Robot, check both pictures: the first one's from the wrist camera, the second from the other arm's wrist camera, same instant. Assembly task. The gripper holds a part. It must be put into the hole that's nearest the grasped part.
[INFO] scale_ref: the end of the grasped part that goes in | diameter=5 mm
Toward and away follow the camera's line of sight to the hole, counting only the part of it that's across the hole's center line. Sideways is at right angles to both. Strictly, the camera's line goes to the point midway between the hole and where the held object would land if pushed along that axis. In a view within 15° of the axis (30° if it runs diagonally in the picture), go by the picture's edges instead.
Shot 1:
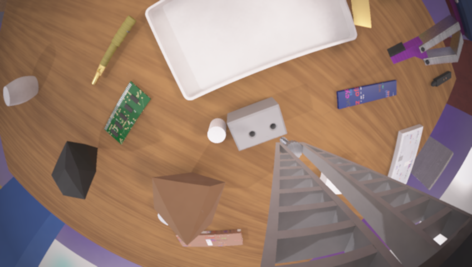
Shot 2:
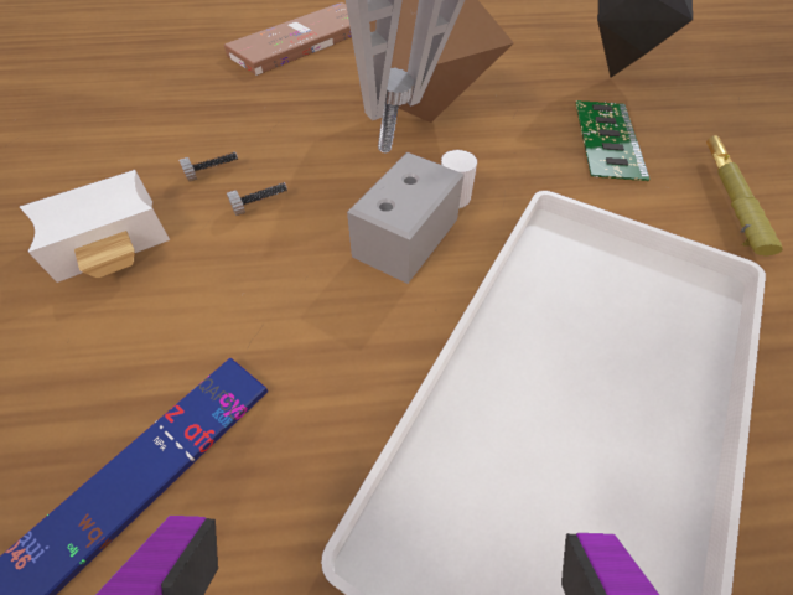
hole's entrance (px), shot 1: (273,126)
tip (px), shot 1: (282,139)
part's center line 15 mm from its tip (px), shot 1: (288,144)
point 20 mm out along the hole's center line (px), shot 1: (278,136)
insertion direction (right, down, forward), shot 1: [-0.02, -0.41, 0.91]
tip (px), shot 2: (384,148)
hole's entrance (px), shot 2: (386,204)
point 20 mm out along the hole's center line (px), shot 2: (385,165)
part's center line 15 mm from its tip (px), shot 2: (389,115)
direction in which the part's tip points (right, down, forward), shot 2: [-0.14, 0.46, 0.88]
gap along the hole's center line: 29 mm
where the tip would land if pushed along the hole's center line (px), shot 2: (385,207)
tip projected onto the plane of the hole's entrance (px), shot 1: (274,125)

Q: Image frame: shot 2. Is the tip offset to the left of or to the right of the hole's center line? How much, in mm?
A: 0 mm

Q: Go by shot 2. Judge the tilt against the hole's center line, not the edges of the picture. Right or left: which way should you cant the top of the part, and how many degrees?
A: Left, 8 degrees

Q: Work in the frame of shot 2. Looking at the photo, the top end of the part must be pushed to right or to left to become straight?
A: left

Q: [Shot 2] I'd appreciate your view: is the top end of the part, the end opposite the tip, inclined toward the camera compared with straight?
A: Yes

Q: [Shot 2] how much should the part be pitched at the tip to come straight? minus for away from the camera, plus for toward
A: +9°
